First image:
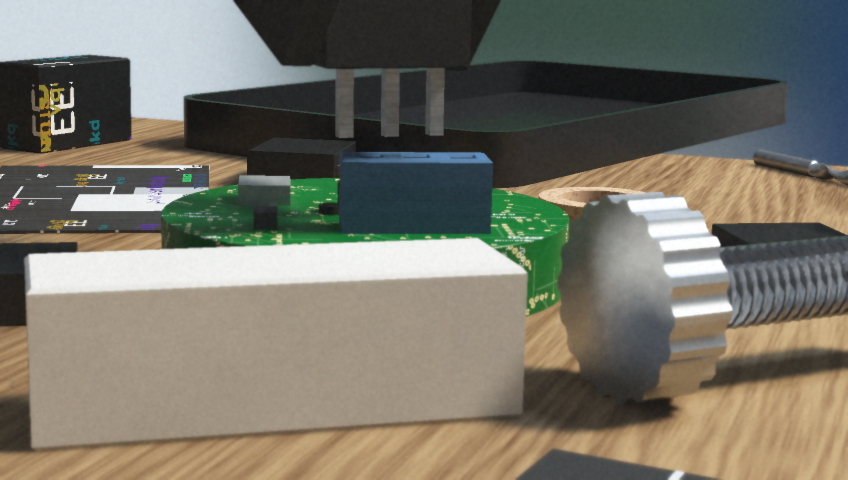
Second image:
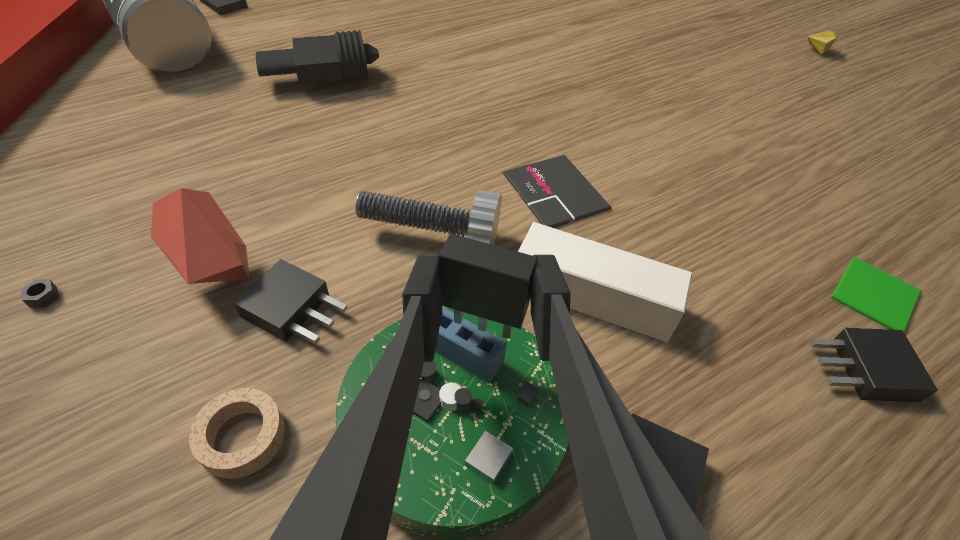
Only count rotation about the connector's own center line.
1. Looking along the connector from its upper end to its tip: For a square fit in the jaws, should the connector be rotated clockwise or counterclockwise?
counterclockwise
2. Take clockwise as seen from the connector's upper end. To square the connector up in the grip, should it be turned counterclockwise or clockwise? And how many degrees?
18 deg counterclockwise
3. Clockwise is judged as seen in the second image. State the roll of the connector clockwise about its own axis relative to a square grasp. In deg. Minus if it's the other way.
18
